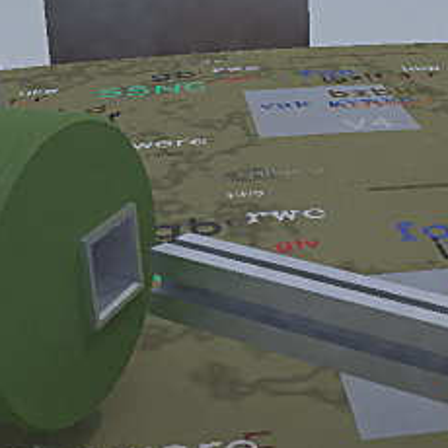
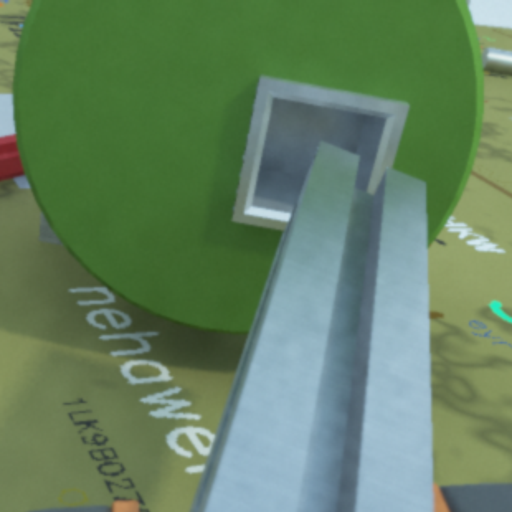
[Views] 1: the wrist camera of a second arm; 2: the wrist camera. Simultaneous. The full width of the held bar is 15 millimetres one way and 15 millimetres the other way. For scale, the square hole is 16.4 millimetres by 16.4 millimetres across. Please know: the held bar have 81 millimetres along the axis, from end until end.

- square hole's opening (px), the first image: [116, 266]
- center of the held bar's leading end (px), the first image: [169, 272]
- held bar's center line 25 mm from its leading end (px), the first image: [267, 299]
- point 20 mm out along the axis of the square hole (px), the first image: [198, 279]
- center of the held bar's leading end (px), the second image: [350, 211]
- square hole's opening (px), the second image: [317, 165]
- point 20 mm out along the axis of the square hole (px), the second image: [324, 215]
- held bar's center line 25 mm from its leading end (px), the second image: [337, 287]
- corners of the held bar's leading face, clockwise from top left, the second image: [320, 140], [425, 182], [378, 277], [280, 238]
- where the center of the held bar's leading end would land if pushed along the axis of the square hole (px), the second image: [345, 186]
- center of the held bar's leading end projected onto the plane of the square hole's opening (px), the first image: [128, 265]
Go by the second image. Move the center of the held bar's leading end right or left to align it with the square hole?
left
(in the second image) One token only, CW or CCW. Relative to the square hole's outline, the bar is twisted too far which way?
CW
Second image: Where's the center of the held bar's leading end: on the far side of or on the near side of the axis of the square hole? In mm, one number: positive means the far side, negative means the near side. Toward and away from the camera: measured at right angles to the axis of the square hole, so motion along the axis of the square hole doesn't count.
4
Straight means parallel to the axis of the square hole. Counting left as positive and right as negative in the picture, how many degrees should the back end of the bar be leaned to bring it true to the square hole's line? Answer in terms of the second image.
-8°
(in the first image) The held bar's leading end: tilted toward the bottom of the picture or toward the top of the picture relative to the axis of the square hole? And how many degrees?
5° up
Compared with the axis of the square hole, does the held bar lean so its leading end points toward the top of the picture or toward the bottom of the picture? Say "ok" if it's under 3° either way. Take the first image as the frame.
up
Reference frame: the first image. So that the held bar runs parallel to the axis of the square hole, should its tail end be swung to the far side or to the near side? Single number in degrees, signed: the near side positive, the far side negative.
-6
